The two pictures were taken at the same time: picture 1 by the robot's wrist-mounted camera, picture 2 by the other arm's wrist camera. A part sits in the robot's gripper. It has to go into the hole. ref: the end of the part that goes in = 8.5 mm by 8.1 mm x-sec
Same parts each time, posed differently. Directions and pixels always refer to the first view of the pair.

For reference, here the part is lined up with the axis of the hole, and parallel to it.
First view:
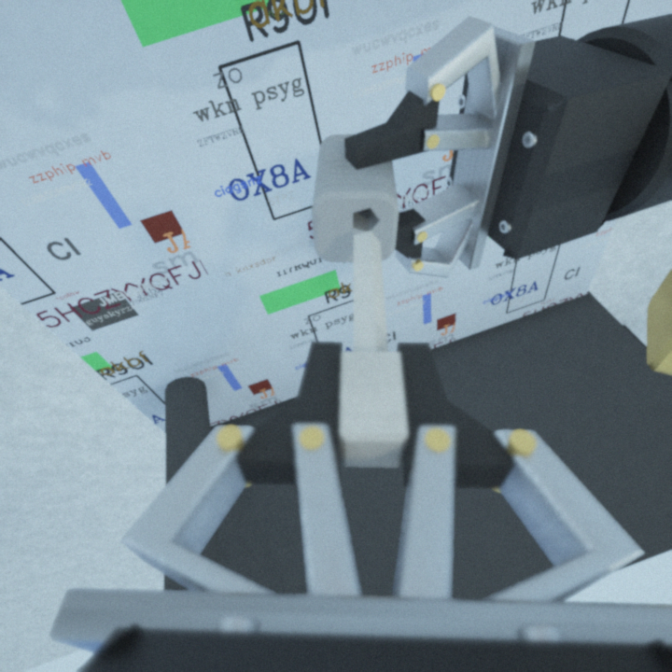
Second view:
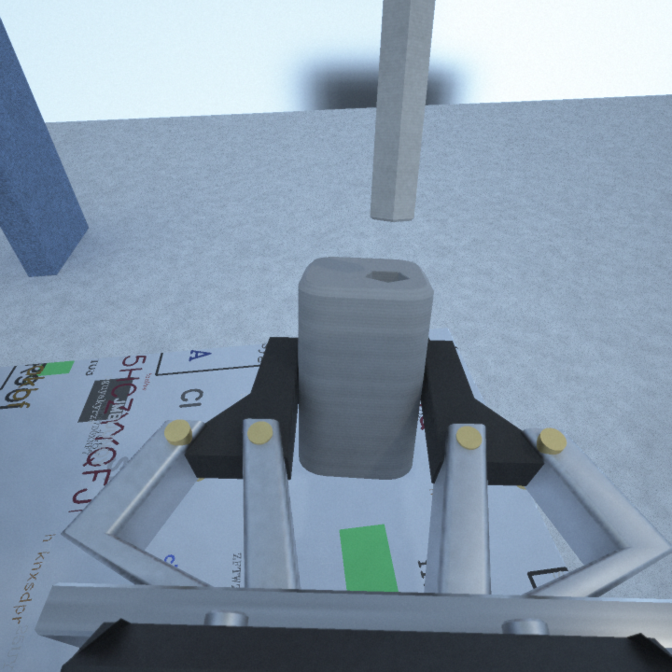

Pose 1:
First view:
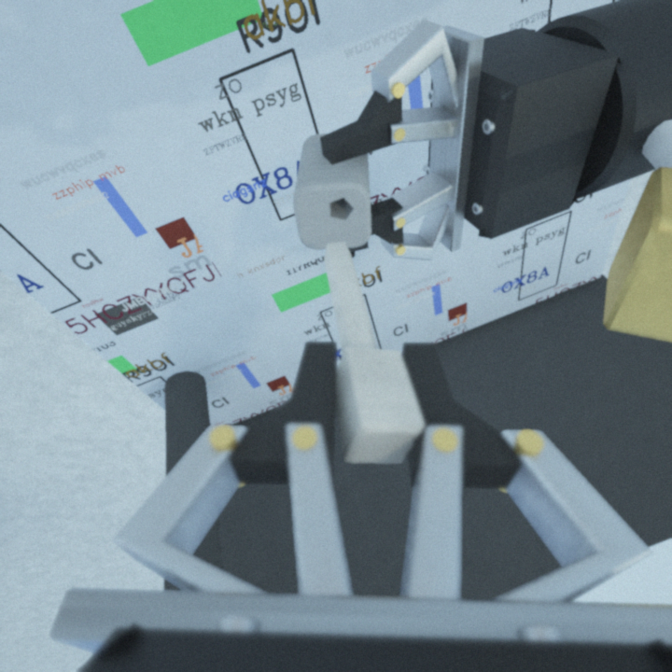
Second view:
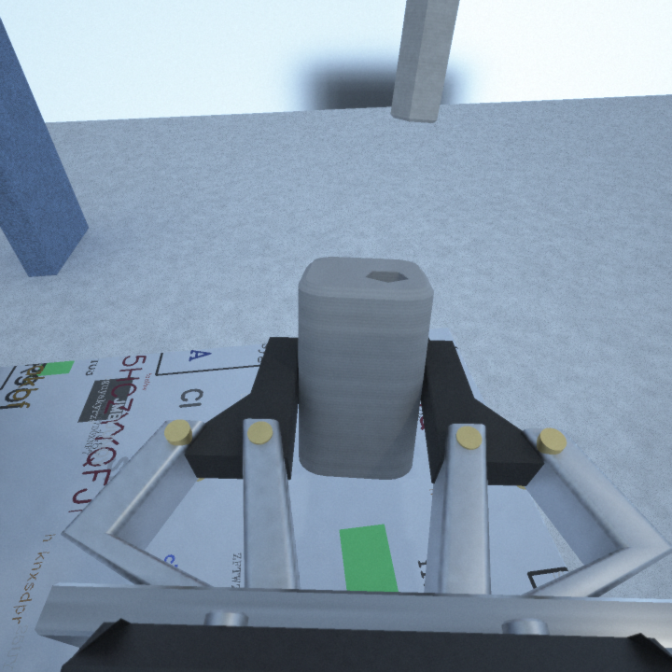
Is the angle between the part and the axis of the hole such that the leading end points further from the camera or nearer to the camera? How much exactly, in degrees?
further, 5°
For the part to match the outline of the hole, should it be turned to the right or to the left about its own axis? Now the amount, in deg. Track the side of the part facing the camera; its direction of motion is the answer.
left, 19°
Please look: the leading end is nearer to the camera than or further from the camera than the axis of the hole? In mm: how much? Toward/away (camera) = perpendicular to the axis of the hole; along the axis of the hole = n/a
nearer, 2.8 mm
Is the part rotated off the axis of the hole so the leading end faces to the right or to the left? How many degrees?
left, 9°
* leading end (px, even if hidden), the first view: (336, 252)

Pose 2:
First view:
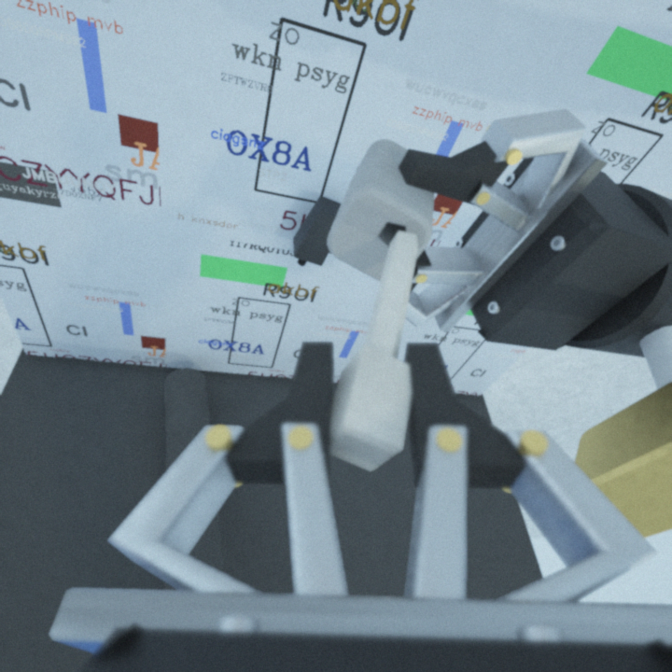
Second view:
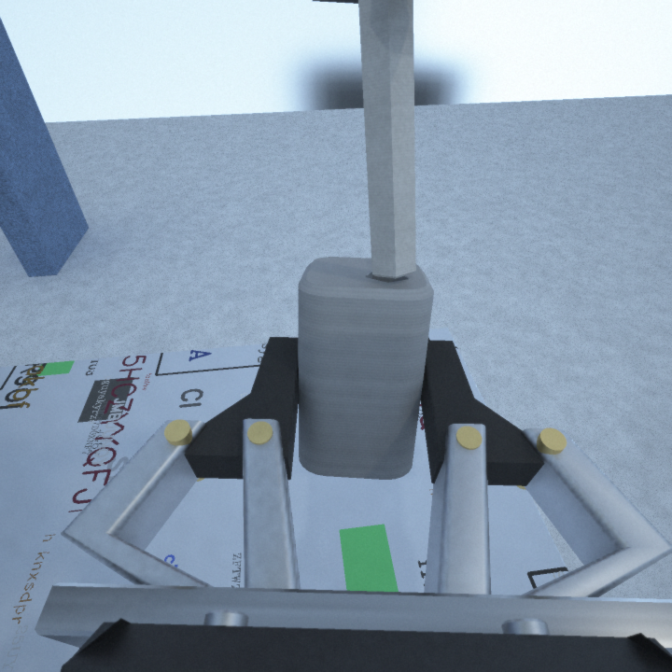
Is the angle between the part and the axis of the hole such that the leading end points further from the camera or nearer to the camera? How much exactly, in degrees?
nearer, 6°
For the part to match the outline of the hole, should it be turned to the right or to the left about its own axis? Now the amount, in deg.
right, 2°
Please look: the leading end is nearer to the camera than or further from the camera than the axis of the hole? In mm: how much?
further, 0.6 mm
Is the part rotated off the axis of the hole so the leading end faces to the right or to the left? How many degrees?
right, 2°
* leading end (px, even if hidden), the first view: (405, 241)

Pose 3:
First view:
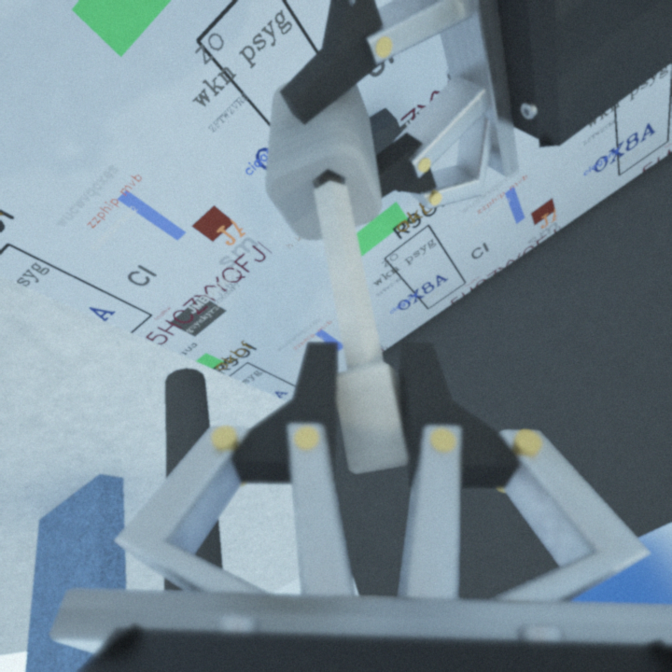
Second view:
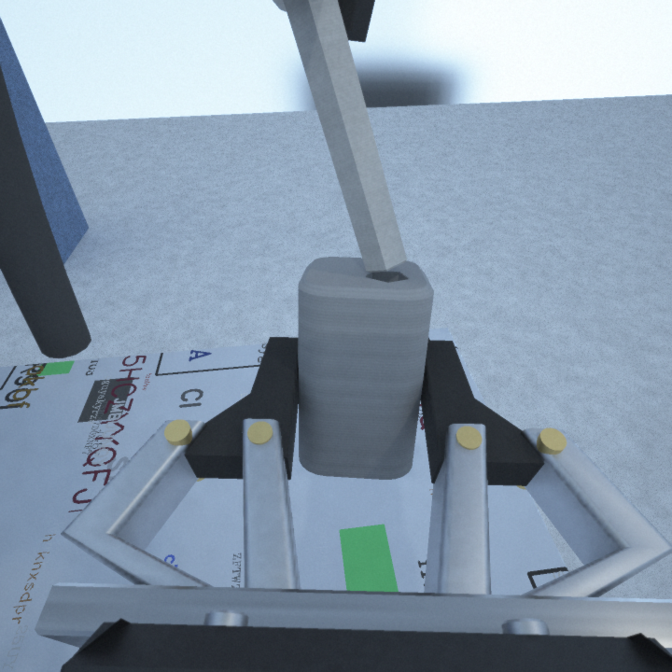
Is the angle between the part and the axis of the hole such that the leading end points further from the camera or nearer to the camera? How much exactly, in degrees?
nearer, 19°
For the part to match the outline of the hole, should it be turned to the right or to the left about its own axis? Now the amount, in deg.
left, 4°
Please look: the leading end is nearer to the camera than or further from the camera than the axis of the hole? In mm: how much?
further, 0.1 mm
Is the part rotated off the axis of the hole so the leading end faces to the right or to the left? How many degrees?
left, 7°
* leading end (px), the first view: (329, 189)
